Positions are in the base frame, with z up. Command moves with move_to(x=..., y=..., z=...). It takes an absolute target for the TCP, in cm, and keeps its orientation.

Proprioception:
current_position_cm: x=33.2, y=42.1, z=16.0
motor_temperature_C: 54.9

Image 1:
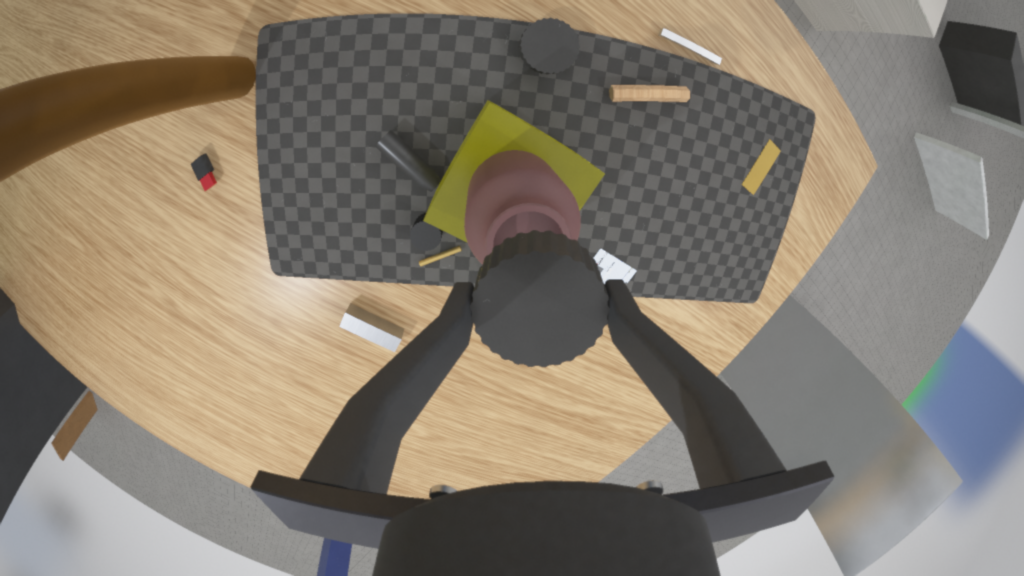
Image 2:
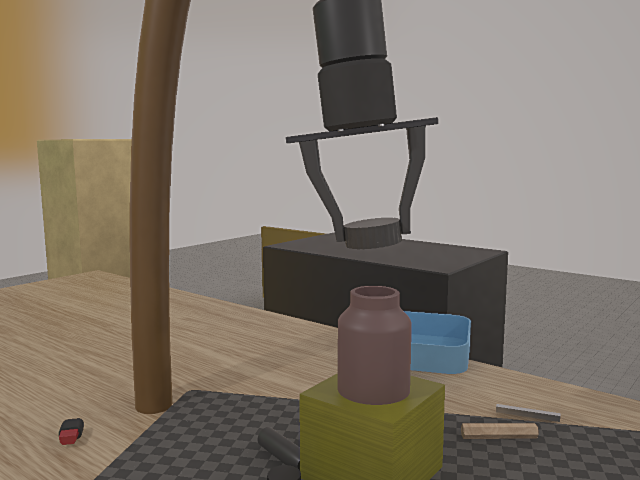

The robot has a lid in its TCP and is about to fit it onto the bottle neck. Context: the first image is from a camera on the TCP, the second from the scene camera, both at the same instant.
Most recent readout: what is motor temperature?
54.9 C
